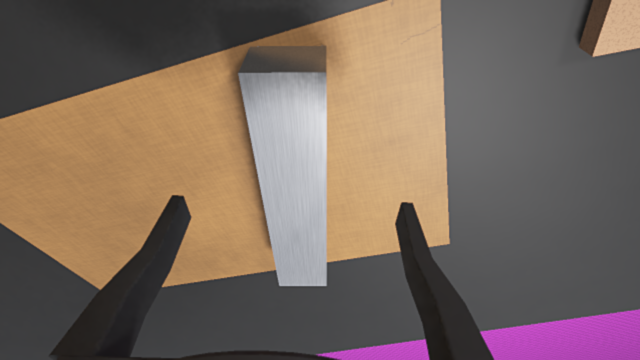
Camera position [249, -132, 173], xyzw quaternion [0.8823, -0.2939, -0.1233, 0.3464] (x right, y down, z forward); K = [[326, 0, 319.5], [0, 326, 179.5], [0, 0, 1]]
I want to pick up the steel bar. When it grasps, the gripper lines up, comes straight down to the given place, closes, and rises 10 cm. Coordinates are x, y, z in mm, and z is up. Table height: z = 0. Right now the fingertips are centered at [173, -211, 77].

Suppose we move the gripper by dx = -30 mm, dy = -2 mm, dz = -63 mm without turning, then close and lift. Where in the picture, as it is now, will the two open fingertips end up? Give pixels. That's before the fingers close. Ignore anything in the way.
[191, 152] and [339, 157]

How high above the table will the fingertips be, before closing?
14 mm

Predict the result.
It swings in the fingers, since they grip too far from its center of mass.
